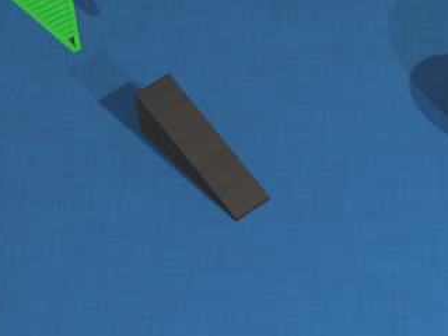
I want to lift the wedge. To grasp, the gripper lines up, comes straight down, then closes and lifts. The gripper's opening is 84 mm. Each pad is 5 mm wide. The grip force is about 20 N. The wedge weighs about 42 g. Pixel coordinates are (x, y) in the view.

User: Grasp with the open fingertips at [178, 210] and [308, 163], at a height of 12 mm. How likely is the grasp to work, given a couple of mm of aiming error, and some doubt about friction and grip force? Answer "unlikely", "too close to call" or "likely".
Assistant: unlikely
